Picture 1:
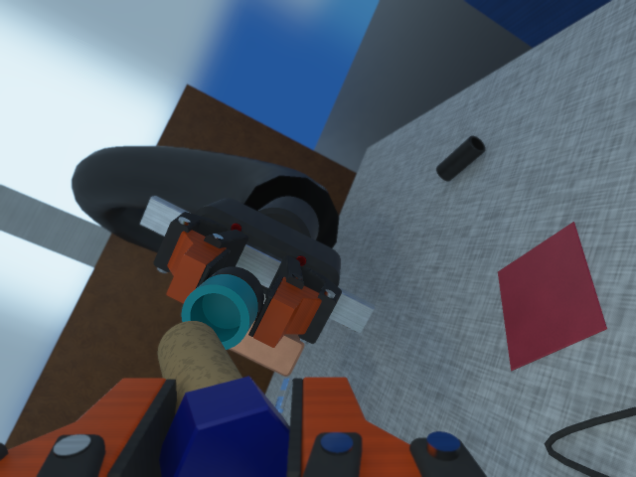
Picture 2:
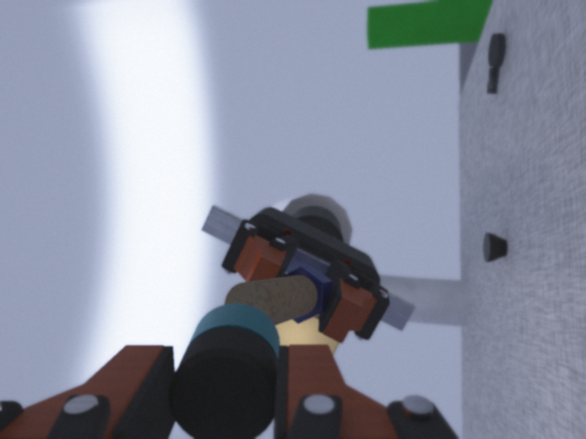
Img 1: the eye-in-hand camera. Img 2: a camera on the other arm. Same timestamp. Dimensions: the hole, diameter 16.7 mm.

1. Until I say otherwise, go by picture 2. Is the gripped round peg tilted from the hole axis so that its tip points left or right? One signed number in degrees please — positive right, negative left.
-28
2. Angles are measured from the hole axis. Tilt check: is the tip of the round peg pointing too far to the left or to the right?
left
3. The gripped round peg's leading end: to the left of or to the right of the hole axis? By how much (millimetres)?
0 mm
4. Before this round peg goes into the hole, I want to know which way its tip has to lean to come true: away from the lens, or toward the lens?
Away from the lens
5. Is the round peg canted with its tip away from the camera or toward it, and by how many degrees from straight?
Tip toward the camera, 9°
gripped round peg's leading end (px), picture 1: (189,349)
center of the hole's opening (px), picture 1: (215,318)
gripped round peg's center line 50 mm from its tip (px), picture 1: (233,457)
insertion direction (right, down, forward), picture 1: [0.09, -0.19, 0.98]
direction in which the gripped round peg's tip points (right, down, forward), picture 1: [-0.41, -0.15, 0.90]
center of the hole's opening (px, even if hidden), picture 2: (236,344)
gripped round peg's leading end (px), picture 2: (246,308)
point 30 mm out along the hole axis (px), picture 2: (246,299)
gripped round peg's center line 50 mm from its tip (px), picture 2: (306,293)
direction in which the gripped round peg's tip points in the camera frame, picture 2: [-0.41, -0.07, -0.91]
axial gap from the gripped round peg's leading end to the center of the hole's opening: 24 mm
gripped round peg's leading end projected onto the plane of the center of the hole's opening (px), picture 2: (237,345)
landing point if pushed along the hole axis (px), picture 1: (216,318)
